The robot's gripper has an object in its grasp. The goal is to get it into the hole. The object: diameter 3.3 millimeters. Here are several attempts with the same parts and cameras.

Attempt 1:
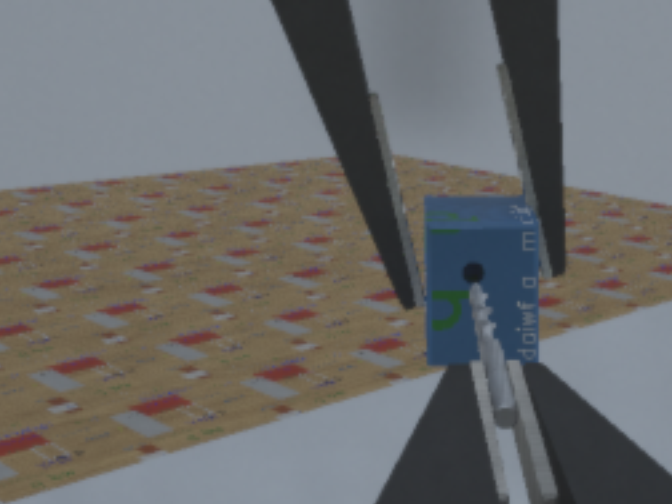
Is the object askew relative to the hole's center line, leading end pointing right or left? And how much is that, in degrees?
0°
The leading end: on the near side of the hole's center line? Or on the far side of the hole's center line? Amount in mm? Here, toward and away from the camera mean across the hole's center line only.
0.0 mm
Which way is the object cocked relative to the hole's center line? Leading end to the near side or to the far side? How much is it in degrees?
0°
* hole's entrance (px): (473, 273)
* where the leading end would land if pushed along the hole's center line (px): (473, 273)

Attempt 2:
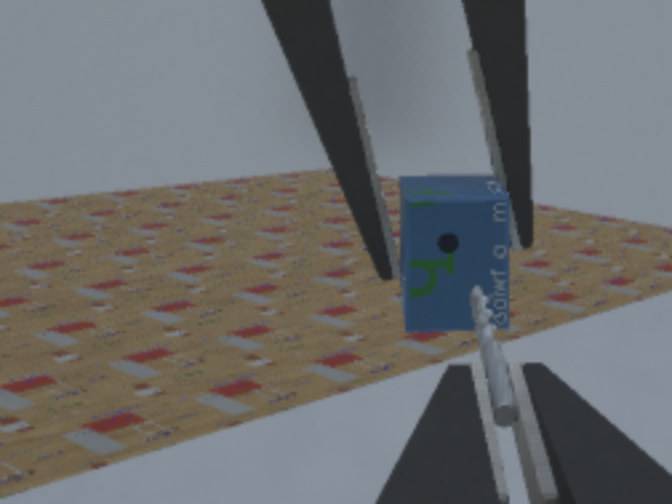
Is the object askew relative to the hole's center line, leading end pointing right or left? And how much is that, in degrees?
3° right
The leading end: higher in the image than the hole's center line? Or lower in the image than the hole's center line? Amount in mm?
2.9 mm lower
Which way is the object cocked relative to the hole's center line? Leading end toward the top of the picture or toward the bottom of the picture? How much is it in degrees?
0°
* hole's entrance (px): (448, 243)
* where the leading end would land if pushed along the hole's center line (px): (464, 258)

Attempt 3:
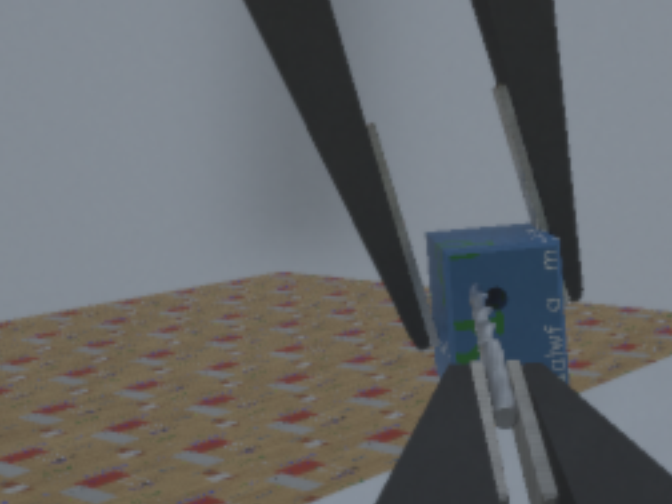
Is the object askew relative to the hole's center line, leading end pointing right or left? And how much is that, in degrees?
6° right
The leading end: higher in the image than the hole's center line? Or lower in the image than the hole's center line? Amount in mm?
1.4 mm higher
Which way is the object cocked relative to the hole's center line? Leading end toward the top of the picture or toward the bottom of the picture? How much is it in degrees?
6° up
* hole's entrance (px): (495, 299)
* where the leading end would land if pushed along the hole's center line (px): (477, 291)

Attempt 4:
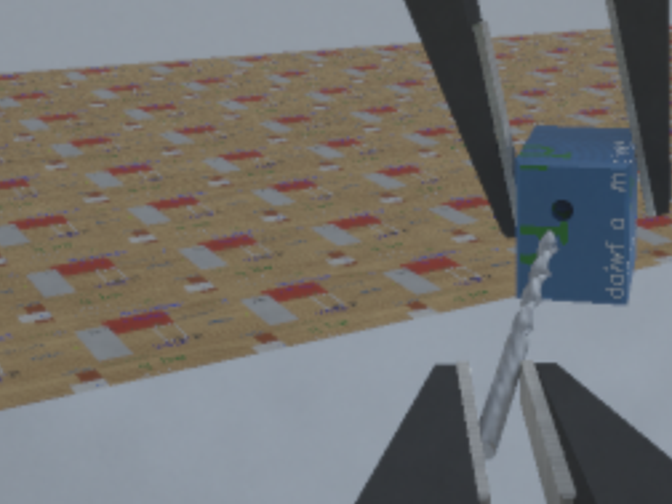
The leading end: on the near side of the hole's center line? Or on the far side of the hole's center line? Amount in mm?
0.0 mm
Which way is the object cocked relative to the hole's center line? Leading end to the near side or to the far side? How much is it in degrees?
8° to the near side
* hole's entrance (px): (562, 210)
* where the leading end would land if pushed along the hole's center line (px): (562, 210)

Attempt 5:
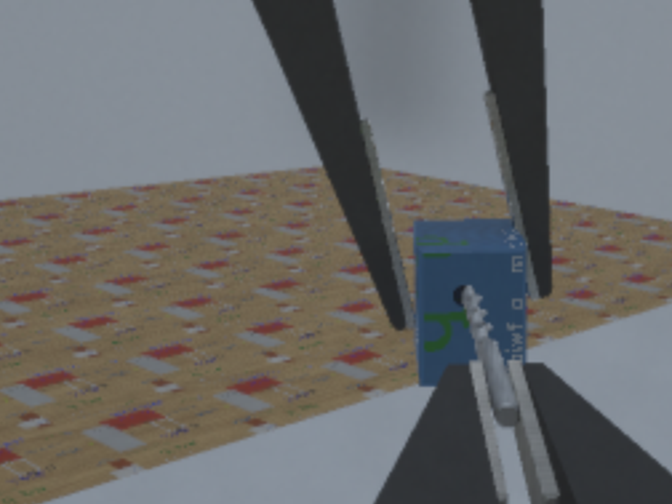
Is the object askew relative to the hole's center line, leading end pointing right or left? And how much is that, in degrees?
0°
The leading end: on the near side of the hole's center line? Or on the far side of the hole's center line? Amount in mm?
5.1 mm to the near side
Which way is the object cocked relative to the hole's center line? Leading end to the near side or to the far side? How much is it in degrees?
0°
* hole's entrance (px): (463, 295)
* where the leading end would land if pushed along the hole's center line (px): (462, 268)

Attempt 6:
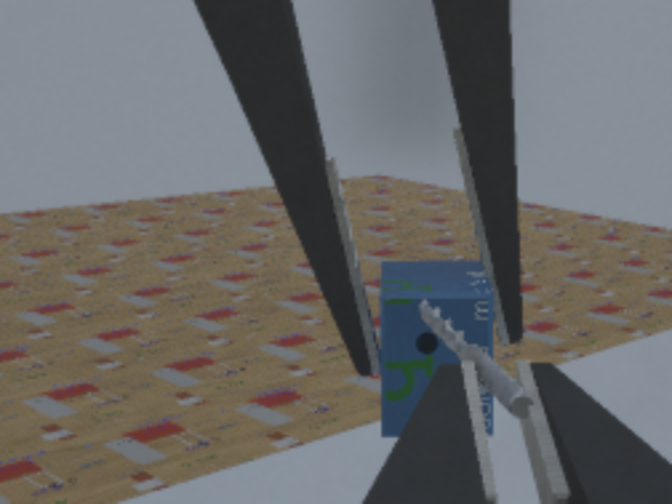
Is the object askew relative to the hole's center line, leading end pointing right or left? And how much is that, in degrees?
11° left
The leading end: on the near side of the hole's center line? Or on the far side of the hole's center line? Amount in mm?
9.1 mm to the near side
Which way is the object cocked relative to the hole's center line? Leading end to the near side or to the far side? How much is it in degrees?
2° to the far side
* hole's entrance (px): (427, 343)
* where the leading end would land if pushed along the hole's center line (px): (425, 293)

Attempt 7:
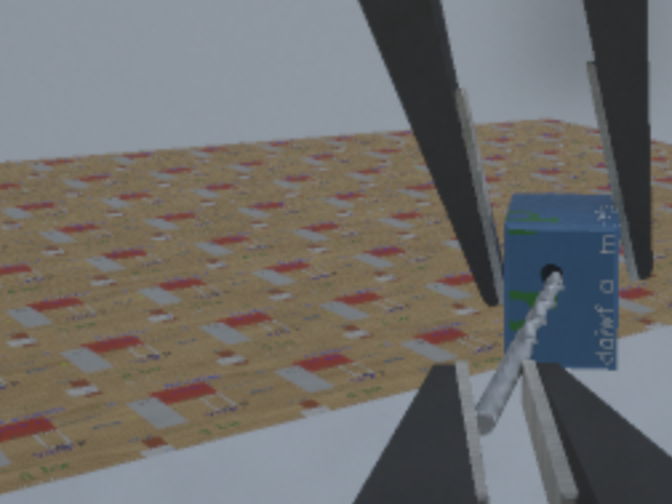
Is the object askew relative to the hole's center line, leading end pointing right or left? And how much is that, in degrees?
8° right
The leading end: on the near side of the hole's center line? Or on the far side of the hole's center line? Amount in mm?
2.5 mm to the near side
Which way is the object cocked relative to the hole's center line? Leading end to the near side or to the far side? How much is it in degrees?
2° to the near side
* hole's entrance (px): (551, 275)
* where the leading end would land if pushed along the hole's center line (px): (559, 262)

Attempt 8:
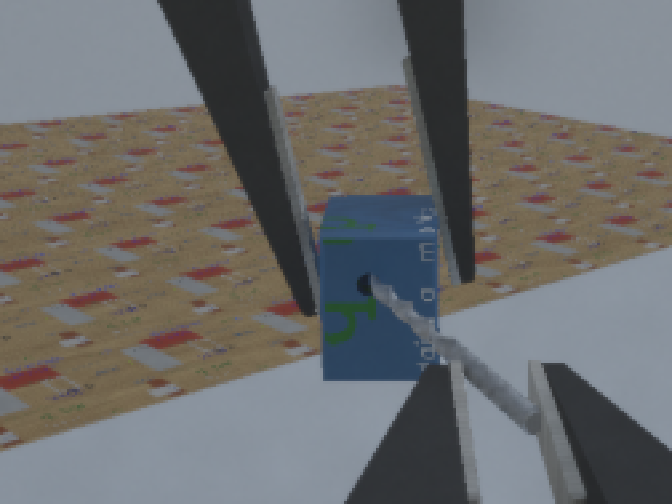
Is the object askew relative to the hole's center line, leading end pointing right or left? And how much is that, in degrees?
23° left
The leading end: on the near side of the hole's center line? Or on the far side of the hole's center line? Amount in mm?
1.5 mm to the near side
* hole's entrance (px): (368, 285)
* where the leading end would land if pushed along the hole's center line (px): (374, 277)
